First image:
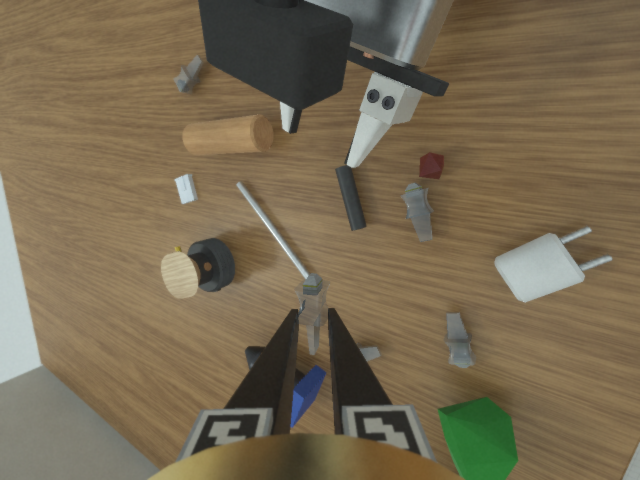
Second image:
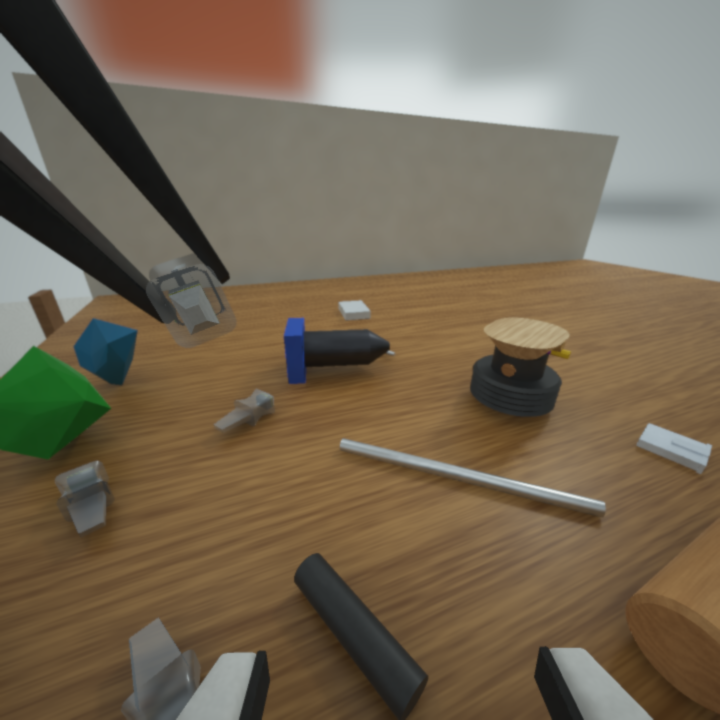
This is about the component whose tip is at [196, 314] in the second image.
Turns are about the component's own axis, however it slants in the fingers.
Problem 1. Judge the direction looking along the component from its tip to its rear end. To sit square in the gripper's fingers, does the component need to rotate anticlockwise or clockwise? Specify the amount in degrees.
16.2° anticlockwise
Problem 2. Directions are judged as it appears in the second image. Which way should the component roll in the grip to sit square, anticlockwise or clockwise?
anticlockwise
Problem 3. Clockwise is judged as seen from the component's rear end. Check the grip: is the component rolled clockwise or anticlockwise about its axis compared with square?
anticlockwise
